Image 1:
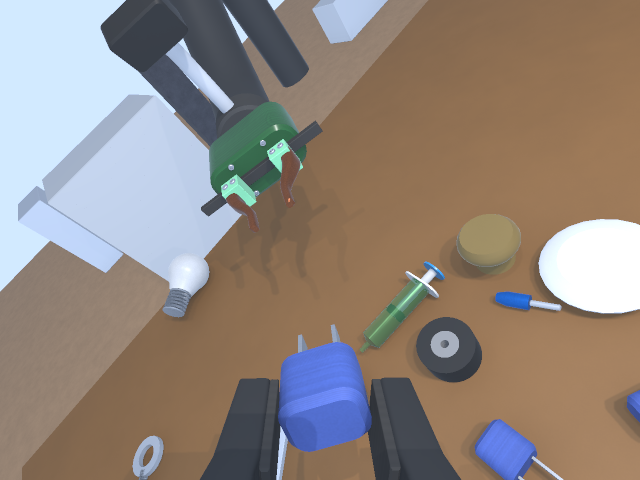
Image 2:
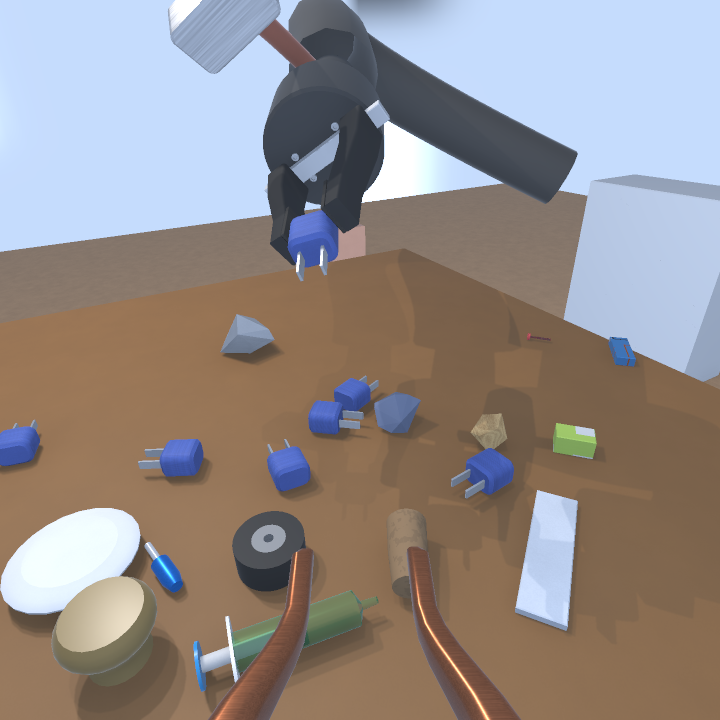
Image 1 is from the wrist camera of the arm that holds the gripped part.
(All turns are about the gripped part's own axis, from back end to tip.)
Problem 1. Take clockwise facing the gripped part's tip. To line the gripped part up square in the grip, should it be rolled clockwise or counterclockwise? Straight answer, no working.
counterclockwise
